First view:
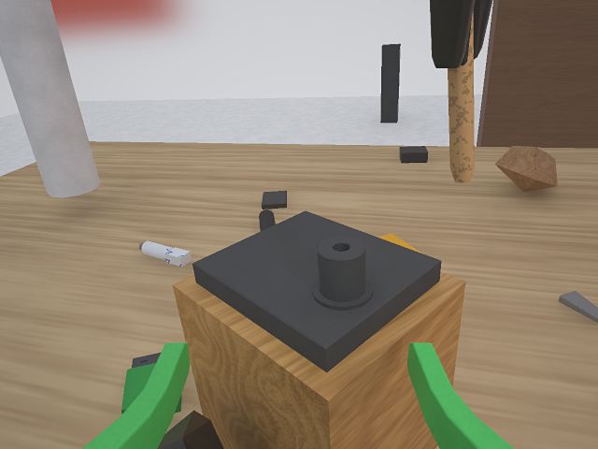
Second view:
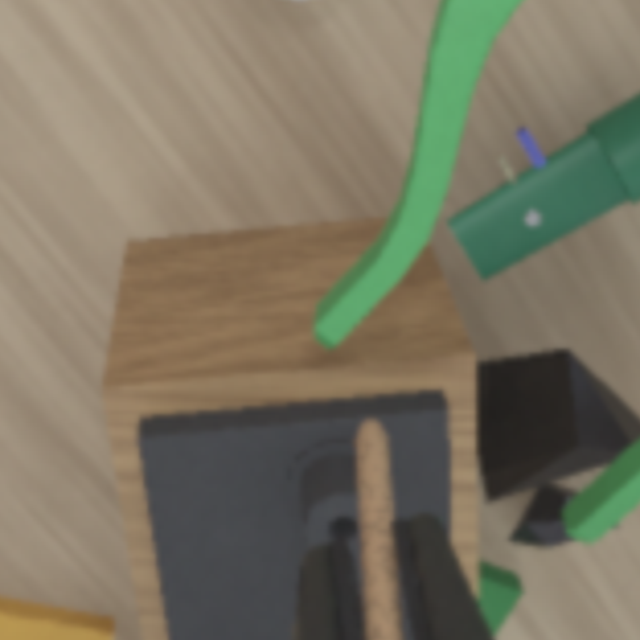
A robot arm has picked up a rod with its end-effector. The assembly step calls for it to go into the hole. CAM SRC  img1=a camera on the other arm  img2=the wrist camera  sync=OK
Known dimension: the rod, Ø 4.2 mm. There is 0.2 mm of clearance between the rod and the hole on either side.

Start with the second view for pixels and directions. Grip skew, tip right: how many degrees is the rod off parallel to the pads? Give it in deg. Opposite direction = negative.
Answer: +5.9
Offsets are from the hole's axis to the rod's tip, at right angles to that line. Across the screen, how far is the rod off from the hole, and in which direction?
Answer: 6 mm to the right
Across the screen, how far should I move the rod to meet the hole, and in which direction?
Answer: 6 mm to the left
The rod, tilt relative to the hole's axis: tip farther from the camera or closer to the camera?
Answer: closer
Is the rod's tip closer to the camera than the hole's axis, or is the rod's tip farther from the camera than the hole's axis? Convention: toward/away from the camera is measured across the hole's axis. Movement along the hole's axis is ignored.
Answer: closer
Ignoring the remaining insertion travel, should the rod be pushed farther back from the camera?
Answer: Yes.
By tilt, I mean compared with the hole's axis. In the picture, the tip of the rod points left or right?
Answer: right
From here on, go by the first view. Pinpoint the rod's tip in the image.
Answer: [462, 181]
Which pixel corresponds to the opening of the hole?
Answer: [341, 246]
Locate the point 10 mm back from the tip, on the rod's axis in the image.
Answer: [461, 126]
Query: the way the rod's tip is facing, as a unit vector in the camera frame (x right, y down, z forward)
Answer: [0.13, 0.95, 0.29]
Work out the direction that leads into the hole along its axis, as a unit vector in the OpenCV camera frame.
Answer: [0.07, 0.89, 0.44]
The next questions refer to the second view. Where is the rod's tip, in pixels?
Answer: [370, 428]
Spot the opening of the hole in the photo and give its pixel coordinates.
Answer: [343, 529]
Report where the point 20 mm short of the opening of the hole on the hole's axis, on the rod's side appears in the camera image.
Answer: [354, 601]
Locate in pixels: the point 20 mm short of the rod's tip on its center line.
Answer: [377, 530]
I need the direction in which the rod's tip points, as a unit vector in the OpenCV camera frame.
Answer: [0.04, -0.58, 0.81]
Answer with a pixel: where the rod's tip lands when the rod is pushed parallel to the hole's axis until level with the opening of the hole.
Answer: [352, 340]
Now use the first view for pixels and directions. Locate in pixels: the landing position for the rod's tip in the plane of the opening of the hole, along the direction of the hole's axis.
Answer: [449, 301]
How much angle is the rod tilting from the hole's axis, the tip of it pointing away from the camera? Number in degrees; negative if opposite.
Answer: -8.3
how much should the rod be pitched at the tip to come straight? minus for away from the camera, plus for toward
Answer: -8.3°
